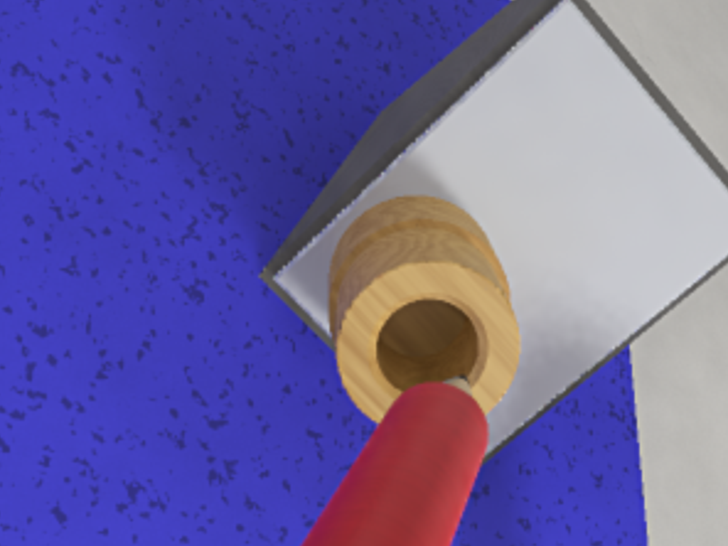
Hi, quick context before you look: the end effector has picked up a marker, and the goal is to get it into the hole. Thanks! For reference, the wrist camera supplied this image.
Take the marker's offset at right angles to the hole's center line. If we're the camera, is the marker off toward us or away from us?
toward us
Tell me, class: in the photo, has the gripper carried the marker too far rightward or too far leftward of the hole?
It has carried it too far rightward.
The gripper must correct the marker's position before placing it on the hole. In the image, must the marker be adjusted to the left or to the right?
To the left
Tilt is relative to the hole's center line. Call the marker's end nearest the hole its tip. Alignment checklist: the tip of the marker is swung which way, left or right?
right
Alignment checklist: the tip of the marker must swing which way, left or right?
left
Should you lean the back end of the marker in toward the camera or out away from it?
away
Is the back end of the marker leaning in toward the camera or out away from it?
toward
